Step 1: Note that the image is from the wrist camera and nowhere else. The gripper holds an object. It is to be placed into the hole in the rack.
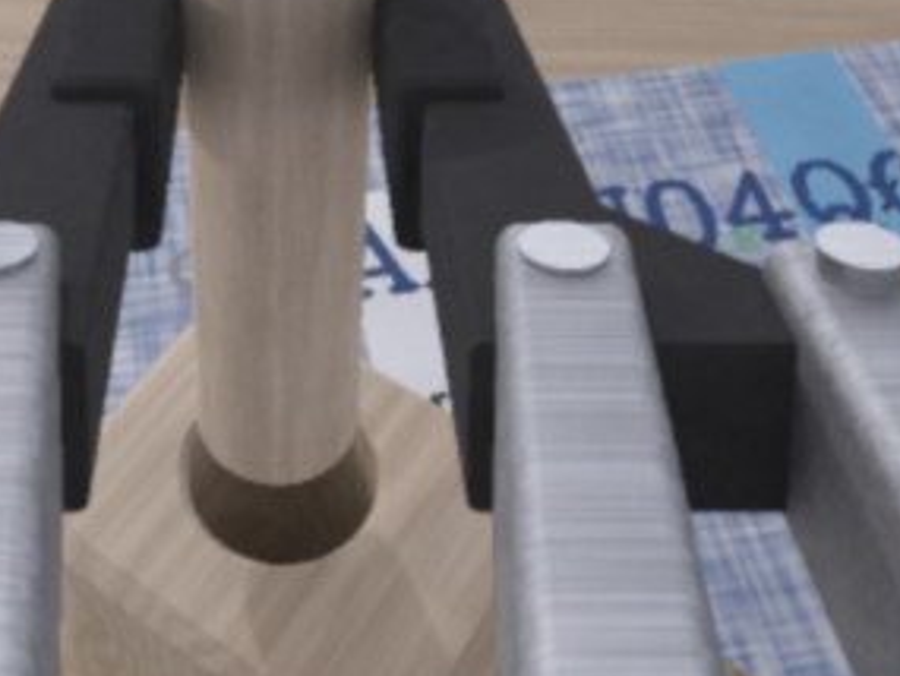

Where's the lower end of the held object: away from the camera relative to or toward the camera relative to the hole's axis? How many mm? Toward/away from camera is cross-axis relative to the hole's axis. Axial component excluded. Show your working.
Leading end at (277,409), hole at (283,467)
Gap along the axis ≈ 10.7 mm
Pushed straight in, it lands at (277,479)
Its miss has a component of 12.1 px toward the camera
Scale that way ≈ 9.51 px/mm
Offset = 12.1 / 9.51 = 1.3 mm
Final answer: Toward, 1.3 mm
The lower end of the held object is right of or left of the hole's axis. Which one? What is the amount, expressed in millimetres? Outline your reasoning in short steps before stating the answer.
Leading end at (277,409), hole at (283,467)
Gap along the axis ≈ 10.7 mm
Pushed straight in, it lands at (277,479)
Its miss has a component of 5.2 px left
Scale that way ≈ 10.25 px/mm
Offset = 5.2 / 10.25 = 0.5 mm
Final answer: Left, 0.5 mm
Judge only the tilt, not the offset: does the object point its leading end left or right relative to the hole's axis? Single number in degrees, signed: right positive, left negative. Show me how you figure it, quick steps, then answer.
Leading end at (277,409)
30 mm back along its center line: (277,186)
If it were straight, that would be at (277,186)
The difference has a component of 0.0 px left
At about 11.76 px/mm, that's 0.0 / 11.76 = 0.0 mm
Its tail end leans asin(0.0 / 30) = 0° that way
Final answer: 0
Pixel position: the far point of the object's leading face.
(278,340)
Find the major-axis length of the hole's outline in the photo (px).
192 px
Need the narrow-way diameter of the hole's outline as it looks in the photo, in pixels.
176 px
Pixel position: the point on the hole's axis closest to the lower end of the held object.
(283,397)
